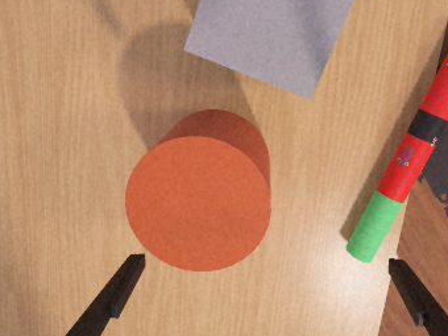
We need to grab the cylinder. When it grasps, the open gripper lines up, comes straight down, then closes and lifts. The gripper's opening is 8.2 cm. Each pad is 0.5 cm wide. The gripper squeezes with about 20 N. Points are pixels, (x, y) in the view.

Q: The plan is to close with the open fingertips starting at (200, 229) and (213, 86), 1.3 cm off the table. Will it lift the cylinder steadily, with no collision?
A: Yes.
